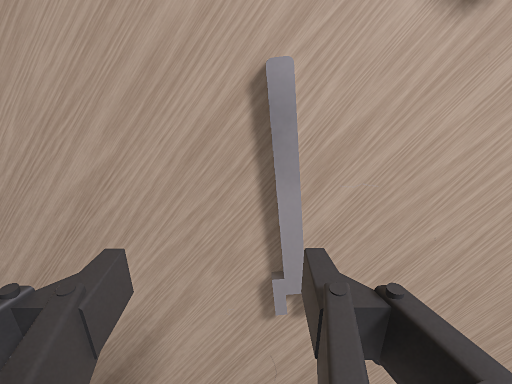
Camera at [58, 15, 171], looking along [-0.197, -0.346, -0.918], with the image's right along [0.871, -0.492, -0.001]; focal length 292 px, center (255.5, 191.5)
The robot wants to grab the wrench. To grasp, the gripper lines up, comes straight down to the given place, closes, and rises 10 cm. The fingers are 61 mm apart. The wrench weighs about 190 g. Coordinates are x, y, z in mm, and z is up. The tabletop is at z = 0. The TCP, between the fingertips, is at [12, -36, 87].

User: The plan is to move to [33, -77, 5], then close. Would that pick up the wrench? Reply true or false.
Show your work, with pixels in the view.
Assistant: Open fingertips: [246, 222] and [340, 222]
Their height above the table: 5 mm
Way in: clear.
The fingers overlap it by 3 mm from their tips.
Width at the pads: 15 mm
Once gripped, the pads press on it head-on.
Weight: about 190 g
Center of mass: [290, 217], 3 mm horizontally from the middle of where it's gripped
The pads can hold that.
Answer: true

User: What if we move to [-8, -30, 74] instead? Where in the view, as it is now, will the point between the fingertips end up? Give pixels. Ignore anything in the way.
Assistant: [169, 258]

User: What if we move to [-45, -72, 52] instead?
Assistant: [171, 318]
